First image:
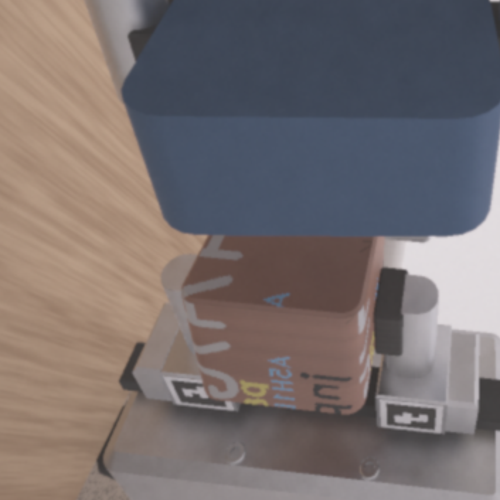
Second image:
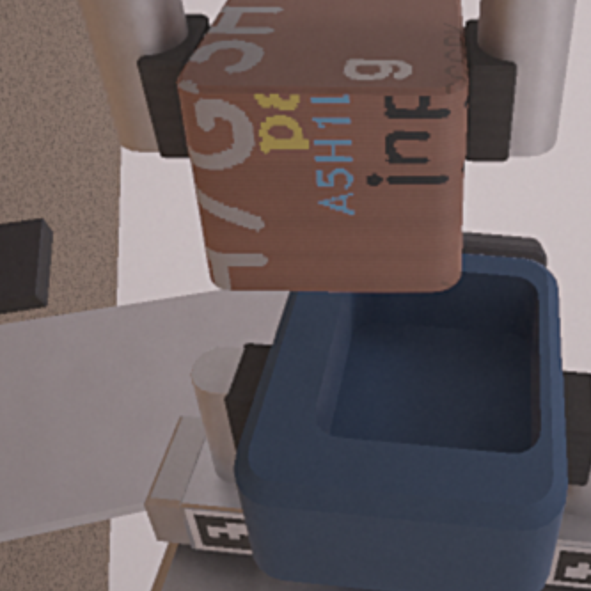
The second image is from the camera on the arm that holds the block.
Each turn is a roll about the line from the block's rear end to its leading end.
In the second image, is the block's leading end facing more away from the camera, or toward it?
Away
